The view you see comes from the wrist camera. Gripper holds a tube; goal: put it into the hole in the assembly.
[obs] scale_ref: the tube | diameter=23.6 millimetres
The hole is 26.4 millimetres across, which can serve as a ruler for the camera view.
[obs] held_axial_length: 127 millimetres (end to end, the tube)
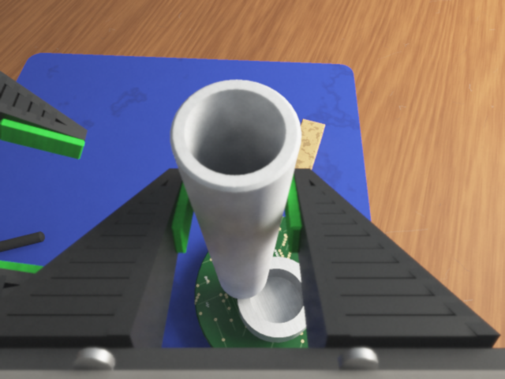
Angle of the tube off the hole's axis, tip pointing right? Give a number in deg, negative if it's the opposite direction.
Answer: -1.1
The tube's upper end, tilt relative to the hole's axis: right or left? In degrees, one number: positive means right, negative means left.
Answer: 1.1
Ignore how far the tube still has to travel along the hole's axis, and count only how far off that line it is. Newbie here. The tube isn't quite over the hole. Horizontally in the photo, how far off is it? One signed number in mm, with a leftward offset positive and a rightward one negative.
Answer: +17.2 mm
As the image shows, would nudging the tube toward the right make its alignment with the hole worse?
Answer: No
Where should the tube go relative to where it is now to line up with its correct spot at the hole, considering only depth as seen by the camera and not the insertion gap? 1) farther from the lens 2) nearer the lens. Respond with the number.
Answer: 2
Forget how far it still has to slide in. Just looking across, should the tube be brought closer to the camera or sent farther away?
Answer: closer
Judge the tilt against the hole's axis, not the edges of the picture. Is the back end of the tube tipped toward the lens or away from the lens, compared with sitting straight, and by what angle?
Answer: Toward the lens, 6.8°
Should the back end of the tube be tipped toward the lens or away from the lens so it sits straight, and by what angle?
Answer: Away from the lens, 6.8°
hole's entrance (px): [277, 294]
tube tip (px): [242, 274]
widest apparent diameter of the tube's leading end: 49 px
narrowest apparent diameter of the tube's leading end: 48 px
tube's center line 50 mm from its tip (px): [241, 246]
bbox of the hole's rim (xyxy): [249, 268, 304, 323]
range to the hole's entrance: 19.0 cm
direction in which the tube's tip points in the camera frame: [-0.01, 0.40, 0.91]
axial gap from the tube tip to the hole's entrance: 3.0 mm
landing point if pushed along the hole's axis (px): [243, 276]
